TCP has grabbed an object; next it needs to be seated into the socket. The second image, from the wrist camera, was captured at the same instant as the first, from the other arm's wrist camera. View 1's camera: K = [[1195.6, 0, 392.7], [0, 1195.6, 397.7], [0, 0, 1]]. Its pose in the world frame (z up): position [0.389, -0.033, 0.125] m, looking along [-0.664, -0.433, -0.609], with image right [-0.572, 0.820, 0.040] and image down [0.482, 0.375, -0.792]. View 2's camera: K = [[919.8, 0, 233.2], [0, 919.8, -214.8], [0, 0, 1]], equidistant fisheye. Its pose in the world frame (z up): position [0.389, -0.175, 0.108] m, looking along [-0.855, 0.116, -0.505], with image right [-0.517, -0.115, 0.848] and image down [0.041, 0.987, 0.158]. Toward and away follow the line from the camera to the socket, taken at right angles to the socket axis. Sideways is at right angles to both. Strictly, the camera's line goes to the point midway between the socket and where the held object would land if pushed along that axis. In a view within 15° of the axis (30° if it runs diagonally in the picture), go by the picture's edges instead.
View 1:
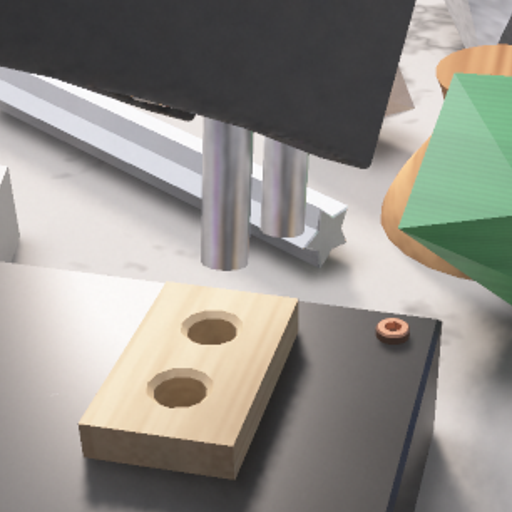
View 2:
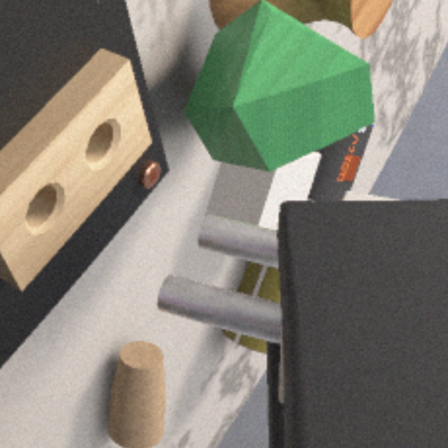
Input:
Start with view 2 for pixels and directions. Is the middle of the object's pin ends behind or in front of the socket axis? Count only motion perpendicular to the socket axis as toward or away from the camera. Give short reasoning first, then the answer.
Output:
View 2: tip at (186, 260), socket at (75, 176)
View 1: tip at (254, 245), socket at (196, 356)
Let g be the gap along the axis, d the offset away from view 2's camera, and s the offset downward in view 2
s ≈ 3.6 mm
In view 2 it looks 16.7 mm out along the axis: 0.85 g + 0.53 d - 0.01 s = 16.7
In view 1 it looks 6.8 mm across the axis (right is positive): 0.99 d + 0.1 s = 6.8
Solving: g = 15.6 mm, d = 6.5 mm
Answer: behind
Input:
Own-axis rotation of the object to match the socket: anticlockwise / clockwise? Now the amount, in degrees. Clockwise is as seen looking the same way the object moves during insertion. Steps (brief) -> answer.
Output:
Across its tip, its midline runs from (157, 304) to (211, 220)
Matched to the socket, that would run from (159, 314) to (210, 210)
So it's rolled about 15° clockwise
Answer: 15 degrees anticlockwise
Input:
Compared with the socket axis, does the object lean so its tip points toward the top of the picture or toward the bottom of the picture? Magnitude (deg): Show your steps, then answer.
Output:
Tip at (186, 260)
10 mm back along its center line: (263, 281)
If it were straight, that would be at (256, 292)
The difference has a component of 13.2 px toward the top of the picture
At about 8.17 px/mm, that's 13.2 / 8.17 = 1.6 mm
Its tail end leans asin(1.6 / 10) = 9° that way, so its tip points toward the bottom of the picture
Answer: 9 degrees down
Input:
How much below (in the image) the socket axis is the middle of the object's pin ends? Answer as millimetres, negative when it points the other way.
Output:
3.6
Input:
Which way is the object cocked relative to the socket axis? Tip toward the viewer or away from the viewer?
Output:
toward
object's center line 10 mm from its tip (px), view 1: (258, 151)
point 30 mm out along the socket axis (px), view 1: (178, 107)
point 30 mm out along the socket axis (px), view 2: (286, 272)
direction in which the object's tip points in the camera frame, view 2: [-0.93, -0.09, 0.35]
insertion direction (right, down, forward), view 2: [-0.85, -0.16, 0.51]
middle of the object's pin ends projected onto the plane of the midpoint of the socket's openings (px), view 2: (86, 212)
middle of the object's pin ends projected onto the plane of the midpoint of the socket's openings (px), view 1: (258, 367)
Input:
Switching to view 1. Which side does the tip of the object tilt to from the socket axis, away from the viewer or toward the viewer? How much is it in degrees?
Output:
10 degrees toward
